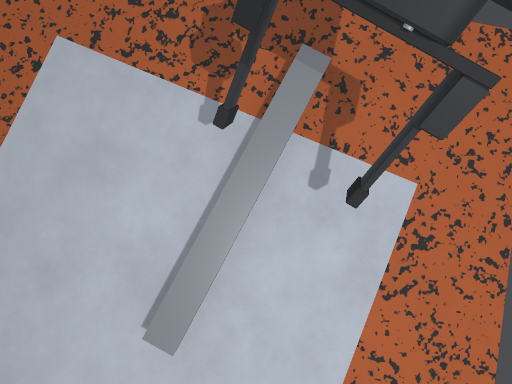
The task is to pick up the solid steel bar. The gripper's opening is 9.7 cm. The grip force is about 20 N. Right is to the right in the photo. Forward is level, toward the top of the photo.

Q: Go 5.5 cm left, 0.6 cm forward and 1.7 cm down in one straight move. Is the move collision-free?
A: Yes.
